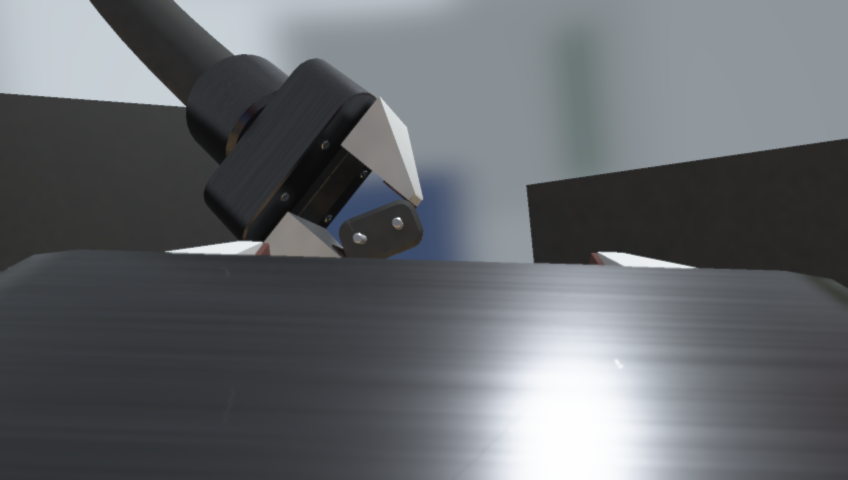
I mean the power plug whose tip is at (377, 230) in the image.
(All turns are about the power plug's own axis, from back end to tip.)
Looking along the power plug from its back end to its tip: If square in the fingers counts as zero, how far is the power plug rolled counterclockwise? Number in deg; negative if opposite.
29

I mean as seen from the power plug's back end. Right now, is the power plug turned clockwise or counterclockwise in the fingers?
counterclockwise
